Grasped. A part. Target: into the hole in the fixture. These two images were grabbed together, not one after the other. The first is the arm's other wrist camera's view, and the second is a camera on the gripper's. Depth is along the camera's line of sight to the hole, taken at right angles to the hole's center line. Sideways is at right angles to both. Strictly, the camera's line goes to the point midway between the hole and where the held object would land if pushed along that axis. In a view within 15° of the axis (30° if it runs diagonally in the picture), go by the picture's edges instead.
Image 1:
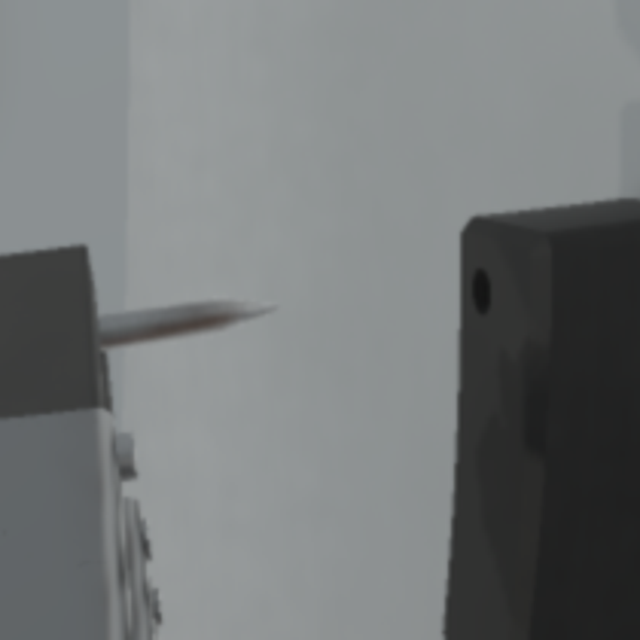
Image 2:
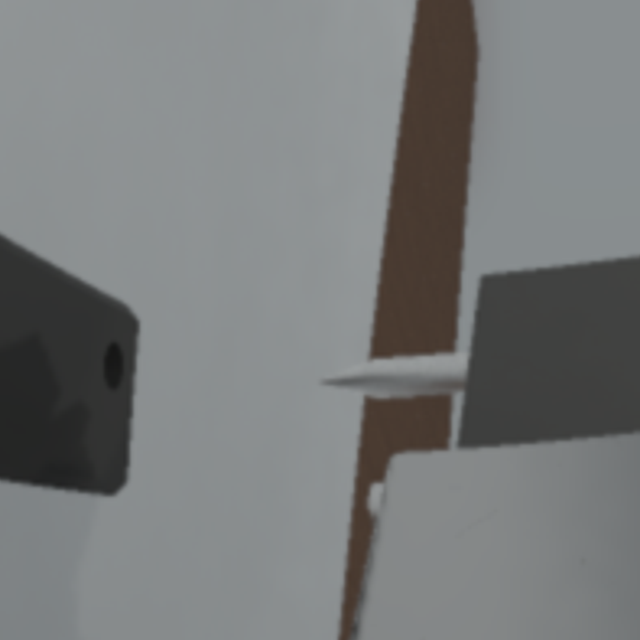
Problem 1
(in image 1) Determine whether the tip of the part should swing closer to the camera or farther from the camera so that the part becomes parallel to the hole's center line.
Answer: farther
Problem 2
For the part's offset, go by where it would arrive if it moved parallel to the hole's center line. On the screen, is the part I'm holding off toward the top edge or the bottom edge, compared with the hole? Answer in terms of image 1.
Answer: top
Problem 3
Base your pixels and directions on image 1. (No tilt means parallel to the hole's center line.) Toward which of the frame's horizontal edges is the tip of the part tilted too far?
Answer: Toward the top edge
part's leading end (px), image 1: [278, 305]
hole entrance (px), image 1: [481, 291]
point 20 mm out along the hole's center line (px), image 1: [340, 306]
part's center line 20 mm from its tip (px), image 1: [123, 330]
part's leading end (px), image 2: [321, 382]
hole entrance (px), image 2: [113, 366]
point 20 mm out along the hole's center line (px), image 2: [257, 377]
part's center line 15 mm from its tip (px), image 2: [435, 374]
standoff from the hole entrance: 28.3 mm
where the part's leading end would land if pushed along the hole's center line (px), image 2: [116, 368]
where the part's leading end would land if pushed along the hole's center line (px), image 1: [481, 285]
